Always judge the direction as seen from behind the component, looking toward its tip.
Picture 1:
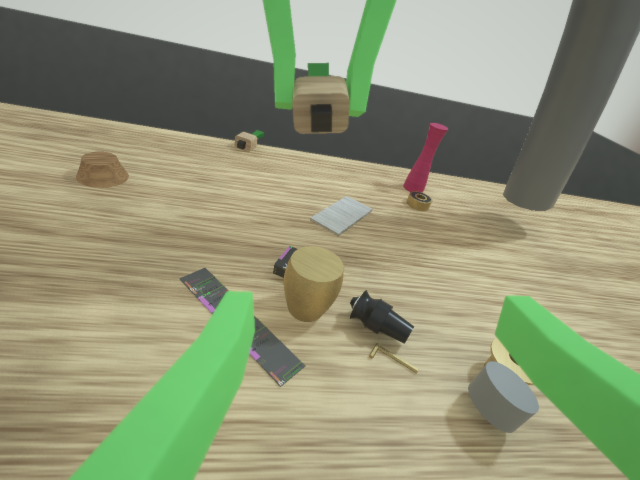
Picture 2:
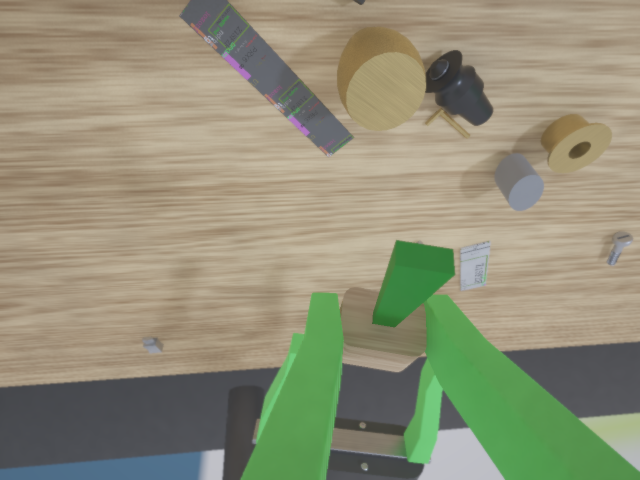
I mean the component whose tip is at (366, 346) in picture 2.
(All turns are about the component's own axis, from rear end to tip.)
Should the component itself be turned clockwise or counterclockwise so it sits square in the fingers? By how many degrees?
counterclockwise, 8°

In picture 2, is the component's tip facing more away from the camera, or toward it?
away
